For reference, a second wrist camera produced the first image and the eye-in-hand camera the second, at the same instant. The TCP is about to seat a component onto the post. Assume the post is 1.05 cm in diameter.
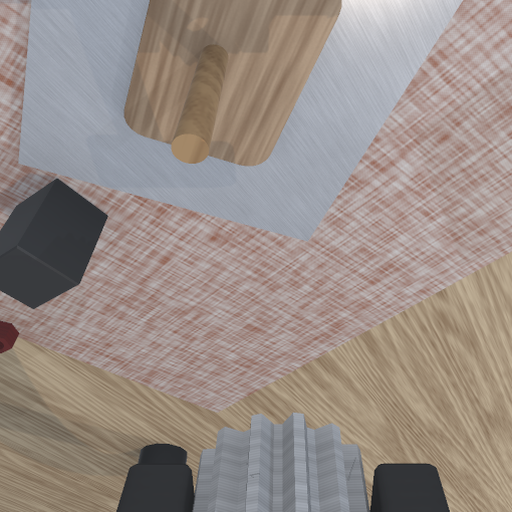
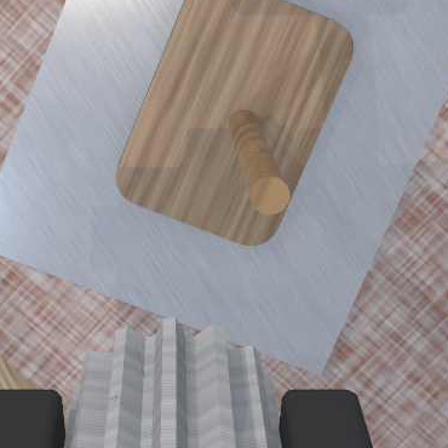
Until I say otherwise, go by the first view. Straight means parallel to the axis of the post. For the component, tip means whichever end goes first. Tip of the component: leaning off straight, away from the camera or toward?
Away

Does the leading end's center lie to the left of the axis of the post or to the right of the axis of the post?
Right

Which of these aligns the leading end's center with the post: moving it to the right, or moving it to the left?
Left

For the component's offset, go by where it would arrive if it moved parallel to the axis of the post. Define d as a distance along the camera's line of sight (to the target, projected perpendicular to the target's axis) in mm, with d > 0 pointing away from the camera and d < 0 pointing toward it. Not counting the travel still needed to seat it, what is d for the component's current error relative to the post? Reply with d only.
4.1

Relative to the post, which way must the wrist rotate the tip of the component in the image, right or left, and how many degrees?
Left, 2 degrees

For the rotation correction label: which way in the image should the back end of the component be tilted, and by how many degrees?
Right, 2°
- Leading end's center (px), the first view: (281, 469)
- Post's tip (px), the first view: (190, 149)
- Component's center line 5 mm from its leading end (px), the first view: (281, 504)
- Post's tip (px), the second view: (269, 195)
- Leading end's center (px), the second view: (173, 392)
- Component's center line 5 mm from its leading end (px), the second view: (173, 434)
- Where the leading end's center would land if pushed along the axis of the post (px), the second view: (172, 165)
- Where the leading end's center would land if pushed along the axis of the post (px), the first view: (282, 171)
